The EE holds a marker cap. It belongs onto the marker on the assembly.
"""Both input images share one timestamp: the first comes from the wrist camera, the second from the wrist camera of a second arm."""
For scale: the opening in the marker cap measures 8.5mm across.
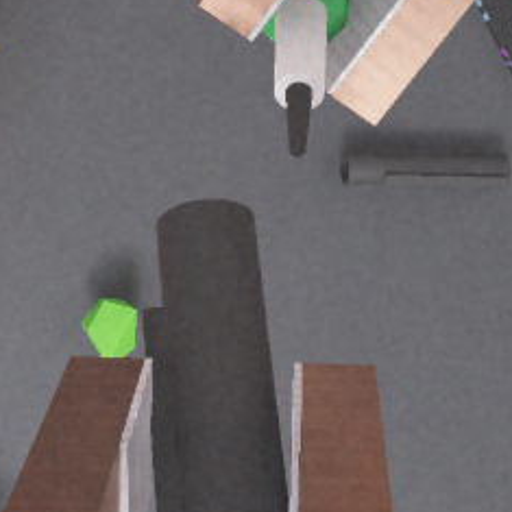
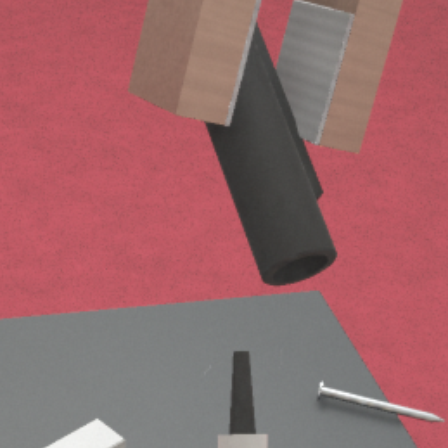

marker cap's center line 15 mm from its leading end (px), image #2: (266, 178)
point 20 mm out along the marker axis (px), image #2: (239, 206)
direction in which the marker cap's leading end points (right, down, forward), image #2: [0.35, 0.90, -0.27]
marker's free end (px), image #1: (297, 150)
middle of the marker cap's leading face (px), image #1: (205, 220)
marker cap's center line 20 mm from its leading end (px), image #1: (221, 384)
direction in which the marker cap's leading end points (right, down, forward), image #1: [-0.14, -0.87, 0.47]
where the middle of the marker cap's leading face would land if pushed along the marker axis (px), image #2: (302, 354)
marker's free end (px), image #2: (241, 351)
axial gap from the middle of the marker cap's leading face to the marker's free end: 12.3 mm
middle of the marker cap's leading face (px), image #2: (300, 268)
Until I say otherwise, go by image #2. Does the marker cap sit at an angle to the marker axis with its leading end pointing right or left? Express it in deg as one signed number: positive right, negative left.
18
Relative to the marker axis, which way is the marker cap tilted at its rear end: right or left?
left
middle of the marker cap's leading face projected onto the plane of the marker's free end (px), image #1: (212, 148)
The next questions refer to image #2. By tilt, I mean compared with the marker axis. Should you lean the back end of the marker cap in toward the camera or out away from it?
toward
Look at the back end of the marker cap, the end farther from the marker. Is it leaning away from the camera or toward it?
Away
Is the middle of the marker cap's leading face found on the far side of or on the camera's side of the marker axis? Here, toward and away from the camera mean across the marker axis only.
far side
